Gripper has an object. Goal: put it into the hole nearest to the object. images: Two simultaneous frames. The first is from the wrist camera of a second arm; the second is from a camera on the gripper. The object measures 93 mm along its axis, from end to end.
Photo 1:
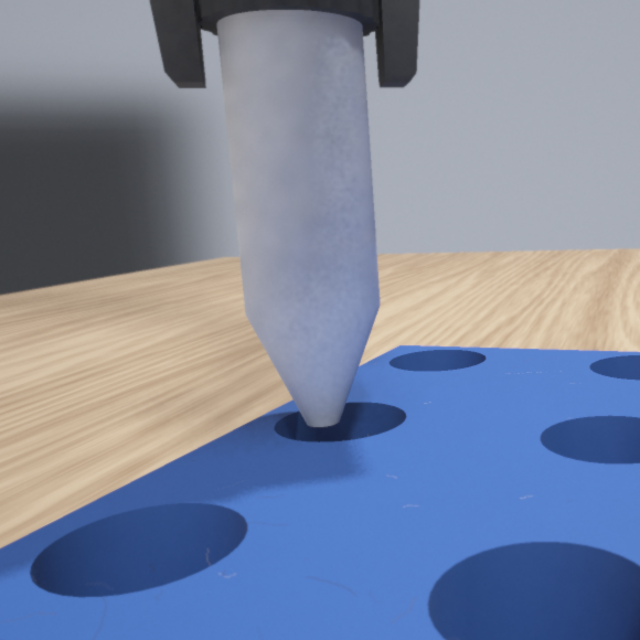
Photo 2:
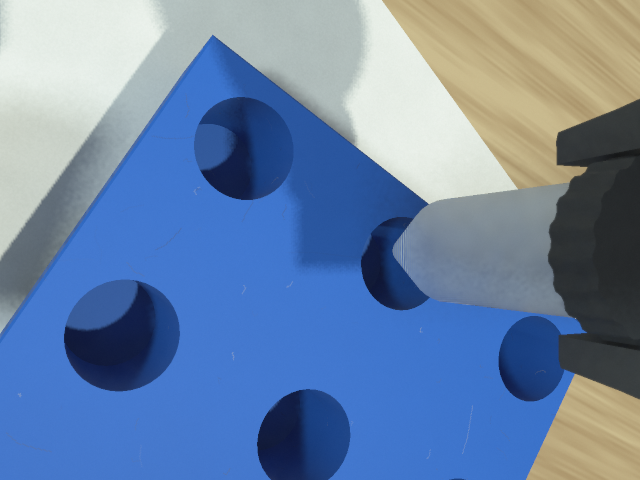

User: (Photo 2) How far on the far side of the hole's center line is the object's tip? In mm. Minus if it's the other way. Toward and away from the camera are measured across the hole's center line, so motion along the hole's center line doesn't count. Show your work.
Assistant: Photo 2: leading end at x=402, y=250, hole at x=402, y=263
Photo 1: leading end at x=323, y=422, hole at x=341, y=420
Let g be the gap along the axis, d the offset away from photo 2's camera, and s the offset downward in photo 2
s ≈ -3.9 mm
In photo 2 it looks -0.2 mm out along the axis: 0.5 g + 0.86 d + 0.02 s = -0.2
In photo 1 it looks 0.0 mm out along the axis: 0.96 g + 0.29 d + 0.01 s = 0.0
Solving: g = 0.1 mm, d = -0.2 mm
Final answer: -0.2
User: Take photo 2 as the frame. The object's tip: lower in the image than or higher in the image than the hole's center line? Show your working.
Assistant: Leading end at x=402, y=250, hole at x=402, y=263
Gap along the axis ≈ 0.2 mm
Pushed straight in, it lands at x=402, y=250
Its miss has a component of 12.7 px toward the top of the picture
Scale that way ≈ 3.22 px/mm
Offset = 12.7 / 3.22 = 3.9 mm
Final answer: higher
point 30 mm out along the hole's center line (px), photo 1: x=331, y=287
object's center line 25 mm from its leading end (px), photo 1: x=314, y=310
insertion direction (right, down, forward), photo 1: [0.04, 0.98, 0.18]
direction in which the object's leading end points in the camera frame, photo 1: [0.04, 0.98, 0.18]
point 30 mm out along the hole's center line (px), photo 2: x=459, y=265
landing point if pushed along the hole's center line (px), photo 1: x=323, y=422
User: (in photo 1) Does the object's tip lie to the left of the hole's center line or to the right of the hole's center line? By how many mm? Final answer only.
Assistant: 3.9 mm left
